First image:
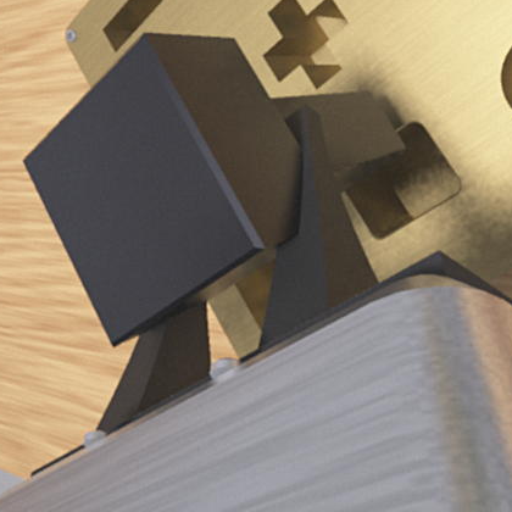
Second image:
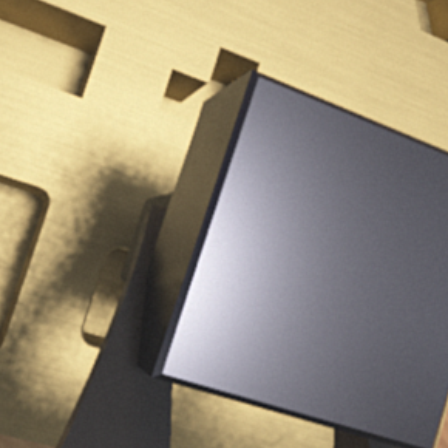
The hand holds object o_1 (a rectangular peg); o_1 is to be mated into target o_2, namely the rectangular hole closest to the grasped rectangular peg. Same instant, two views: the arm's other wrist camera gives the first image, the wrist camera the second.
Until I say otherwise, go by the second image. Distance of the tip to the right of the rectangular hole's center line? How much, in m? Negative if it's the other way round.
+0.0051

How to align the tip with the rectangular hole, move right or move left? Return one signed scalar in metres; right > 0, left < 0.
-0.0051

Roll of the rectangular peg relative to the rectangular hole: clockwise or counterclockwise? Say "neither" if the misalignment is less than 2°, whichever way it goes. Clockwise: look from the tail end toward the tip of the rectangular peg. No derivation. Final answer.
neither

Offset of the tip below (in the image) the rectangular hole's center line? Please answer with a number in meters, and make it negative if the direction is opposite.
-0.0150

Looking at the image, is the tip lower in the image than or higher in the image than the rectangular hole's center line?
higher

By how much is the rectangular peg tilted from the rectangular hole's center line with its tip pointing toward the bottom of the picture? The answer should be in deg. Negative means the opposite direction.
0
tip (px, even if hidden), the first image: (349, 146)
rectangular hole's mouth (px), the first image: (395, 181)
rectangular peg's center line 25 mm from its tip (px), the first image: (311, 155)
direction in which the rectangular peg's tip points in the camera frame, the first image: [0.55, -0.10, 0.83]
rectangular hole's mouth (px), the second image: (159, 311)
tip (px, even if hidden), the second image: (190, 257)
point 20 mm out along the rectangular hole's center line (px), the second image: (174, 318)
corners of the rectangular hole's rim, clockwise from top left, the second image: (110, 245), (234, 284), (206, 375), (79, 341)
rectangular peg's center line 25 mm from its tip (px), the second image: (216, 259)
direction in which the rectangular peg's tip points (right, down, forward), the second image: [-0.33, 0.01, 0.94]
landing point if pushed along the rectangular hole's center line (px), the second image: (177, 256)
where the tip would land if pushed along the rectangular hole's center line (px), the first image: (370, 141)
